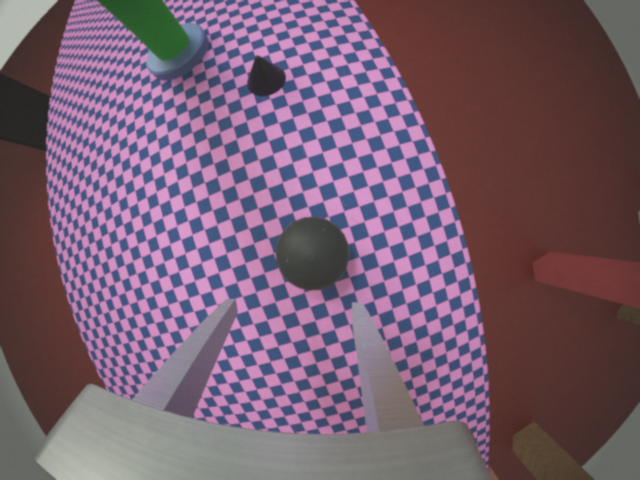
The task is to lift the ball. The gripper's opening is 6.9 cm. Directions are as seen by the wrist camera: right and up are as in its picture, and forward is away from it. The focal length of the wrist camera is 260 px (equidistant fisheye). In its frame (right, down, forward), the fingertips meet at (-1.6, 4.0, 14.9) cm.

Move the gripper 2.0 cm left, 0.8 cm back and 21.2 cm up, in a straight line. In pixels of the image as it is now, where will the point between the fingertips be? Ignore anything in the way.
(273, 11)

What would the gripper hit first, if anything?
Nothing

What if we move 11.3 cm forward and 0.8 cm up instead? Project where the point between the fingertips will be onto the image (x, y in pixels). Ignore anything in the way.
(304, 271)

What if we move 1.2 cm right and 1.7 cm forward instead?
(314, 301)

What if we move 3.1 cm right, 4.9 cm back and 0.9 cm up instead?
(358, 316)

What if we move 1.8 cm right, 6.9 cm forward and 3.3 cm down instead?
(322, 324)
